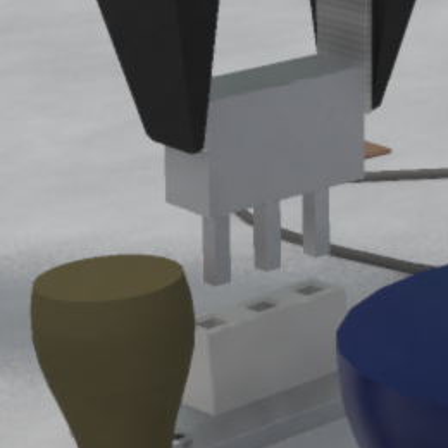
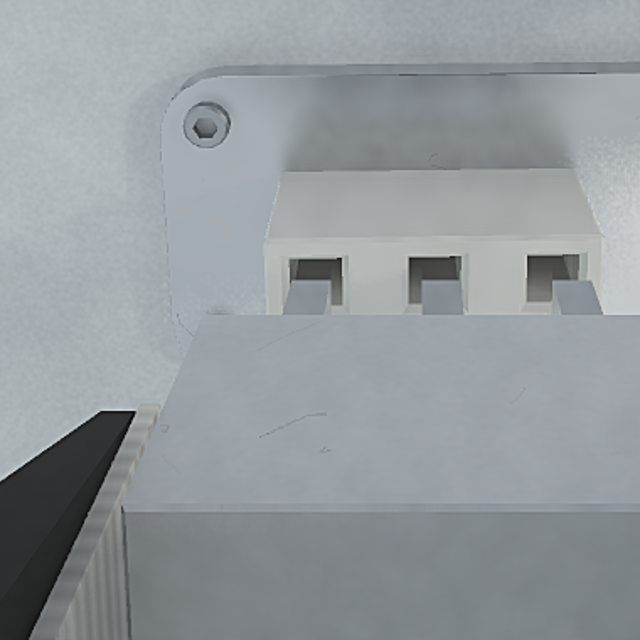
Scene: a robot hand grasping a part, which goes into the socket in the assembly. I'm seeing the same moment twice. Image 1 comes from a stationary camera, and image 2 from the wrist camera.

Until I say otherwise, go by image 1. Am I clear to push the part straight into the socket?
Not yet. Tilt the part's rear end 4.0 degrees left and 2.2 degrees farther from the camera, pivoting on its leading end. Shift the part 2 mm left and 3 mm farther from the camera. Then push it straight in.
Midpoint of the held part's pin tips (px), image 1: (267, 267)
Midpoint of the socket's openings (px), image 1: (261, 304)
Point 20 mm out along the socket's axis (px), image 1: (252, 202)
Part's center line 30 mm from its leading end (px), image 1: (265, 113)
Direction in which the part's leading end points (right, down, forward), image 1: [0.03, 0.96, 0.27]
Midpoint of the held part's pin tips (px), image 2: (441, 298)
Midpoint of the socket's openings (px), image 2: (435, 284)
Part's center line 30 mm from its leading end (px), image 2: (449, 524)
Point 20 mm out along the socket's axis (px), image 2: (445, 414)
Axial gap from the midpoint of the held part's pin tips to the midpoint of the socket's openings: 8 mm
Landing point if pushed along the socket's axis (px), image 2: (437, 255)
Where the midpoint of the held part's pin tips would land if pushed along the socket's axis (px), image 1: (271, 307)
